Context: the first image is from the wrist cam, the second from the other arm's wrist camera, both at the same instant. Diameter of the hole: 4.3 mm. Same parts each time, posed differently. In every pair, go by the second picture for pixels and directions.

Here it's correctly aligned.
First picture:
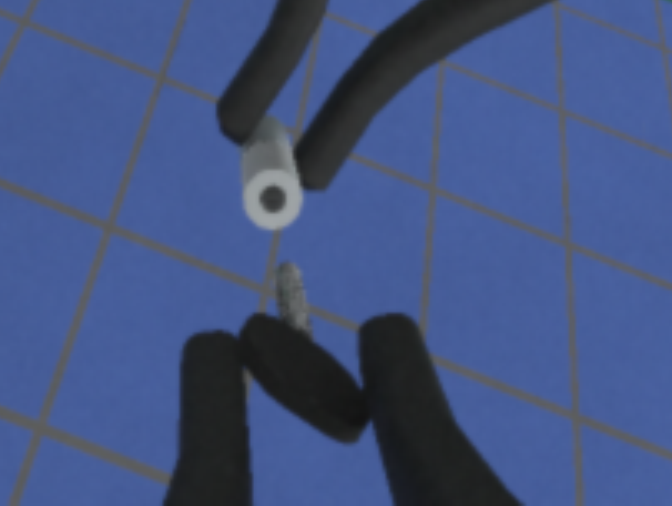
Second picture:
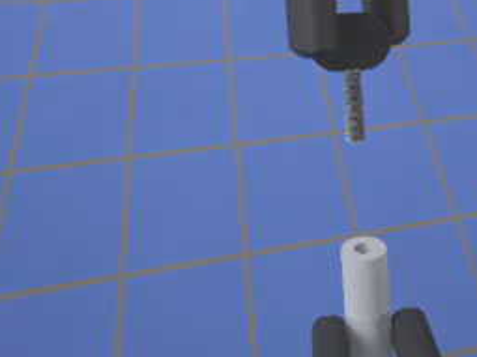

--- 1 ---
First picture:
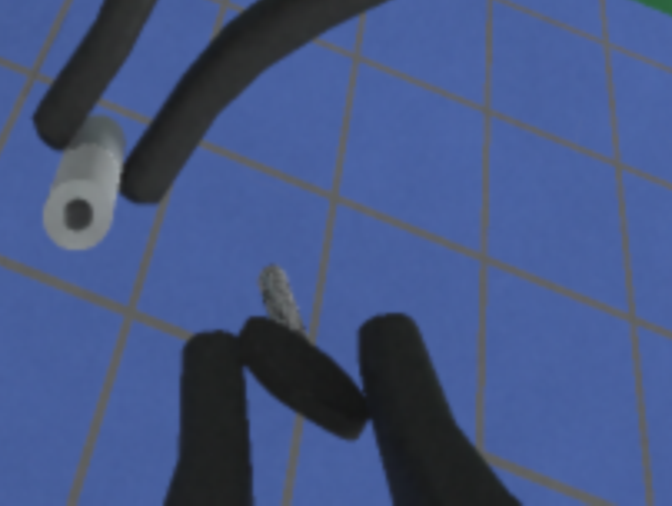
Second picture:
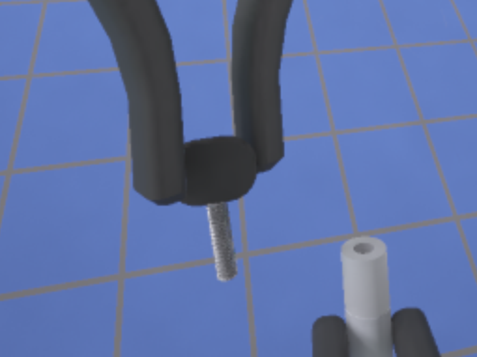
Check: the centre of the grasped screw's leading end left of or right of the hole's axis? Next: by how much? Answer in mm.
left, 27.1 mm

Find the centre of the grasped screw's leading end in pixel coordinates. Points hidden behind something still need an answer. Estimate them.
[227, 275]

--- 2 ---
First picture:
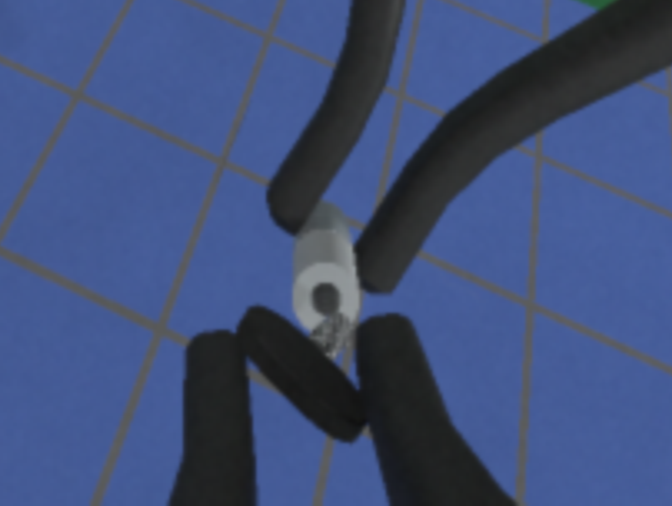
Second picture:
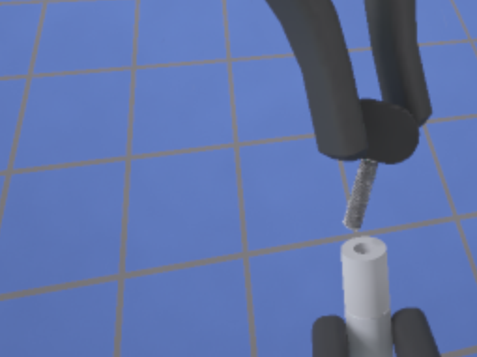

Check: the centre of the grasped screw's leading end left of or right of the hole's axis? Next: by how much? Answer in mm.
left, 2.1 mm

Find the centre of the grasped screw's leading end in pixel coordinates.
[351, 225]

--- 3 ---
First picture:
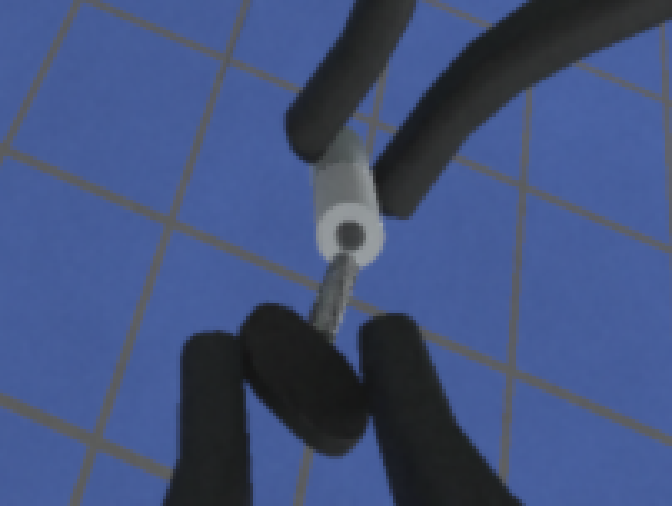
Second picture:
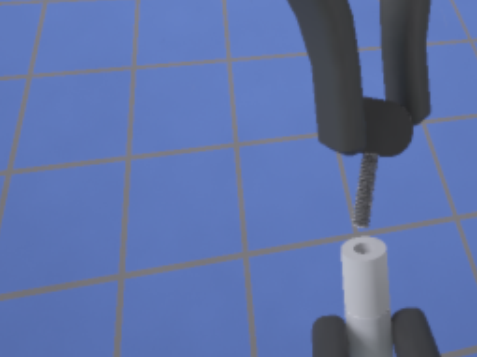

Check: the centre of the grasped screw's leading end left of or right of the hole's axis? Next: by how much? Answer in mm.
left, 0.4 mm

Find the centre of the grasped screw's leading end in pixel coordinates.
[360, 225]

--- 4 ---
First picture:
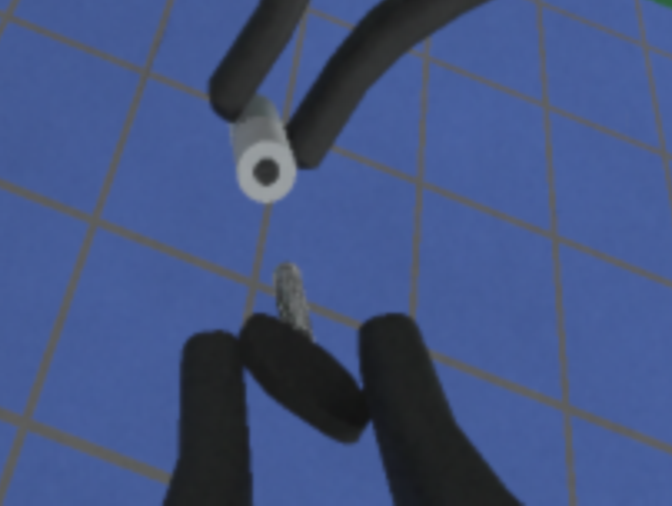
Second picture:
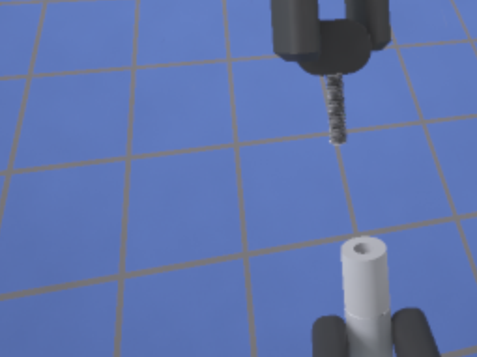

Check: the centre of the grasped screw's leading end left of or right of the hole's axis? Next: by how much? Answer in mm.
left, 3.8 mm

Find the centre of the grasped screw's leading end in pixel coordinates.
[338, 142]

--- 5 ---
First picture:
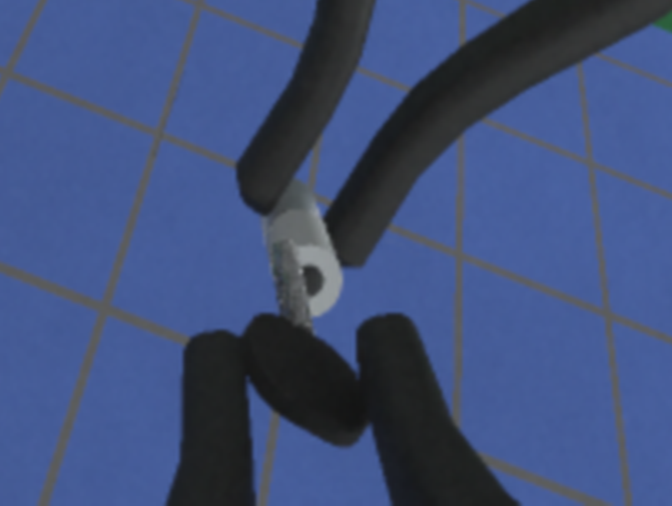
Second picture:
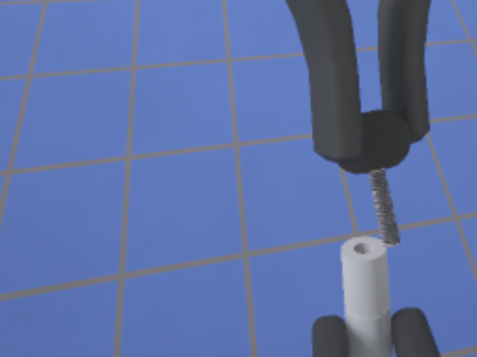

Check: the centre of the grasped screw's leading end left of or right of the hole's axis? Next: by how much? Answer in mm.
right, 5.8 mm

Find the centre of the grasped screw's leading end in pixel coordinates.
[391, 244]
